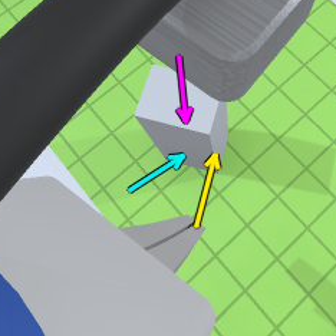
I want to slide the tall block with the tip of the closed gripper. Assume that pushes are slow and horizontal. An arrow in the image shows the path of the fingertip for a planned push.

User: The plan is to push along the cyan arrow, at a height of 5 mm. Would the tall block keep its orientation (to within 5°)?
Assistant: No
